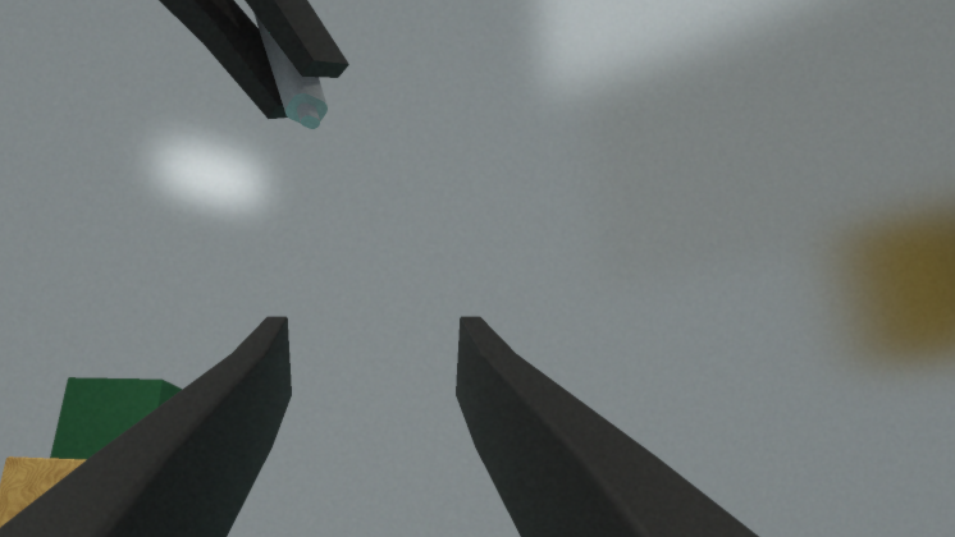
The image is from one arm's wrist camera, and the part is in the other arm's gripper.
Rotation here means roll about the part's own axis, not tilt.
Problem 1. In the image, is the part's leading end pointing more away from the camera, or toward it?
toward

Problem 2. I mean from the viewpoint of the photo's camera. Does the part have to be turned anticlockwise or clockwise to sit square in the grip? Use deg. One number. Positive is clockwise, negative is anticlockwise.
7
